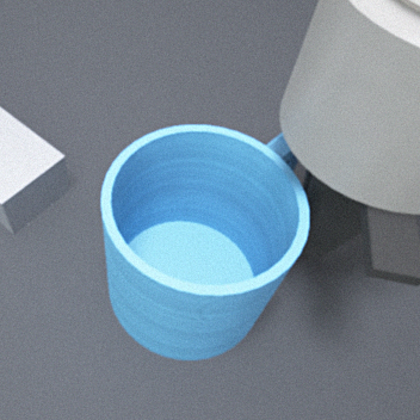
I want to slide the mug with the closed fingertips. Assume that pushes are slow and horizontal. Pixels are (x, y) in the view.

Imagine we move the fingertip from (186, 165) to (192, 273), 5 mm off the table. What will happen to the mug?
It slides along with almost no turn.
